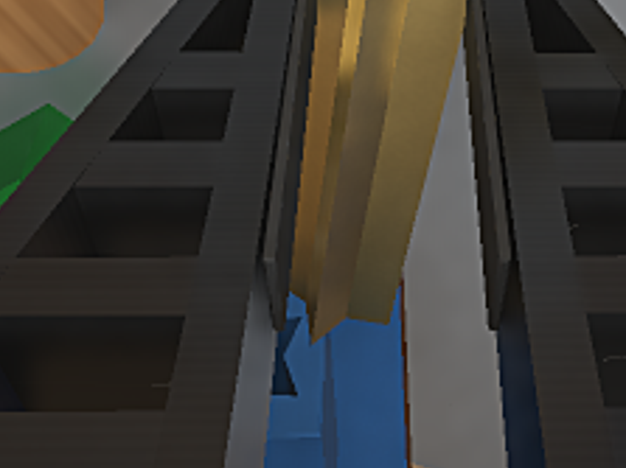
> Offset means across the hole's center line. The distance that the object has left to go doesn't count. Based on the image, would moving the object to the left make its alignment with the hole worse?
No

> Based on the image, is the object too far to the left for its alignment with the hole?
No

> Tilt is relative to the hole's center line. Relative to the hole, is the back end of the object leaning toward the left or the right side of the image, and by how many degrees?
Toward the right side, 7 degrees
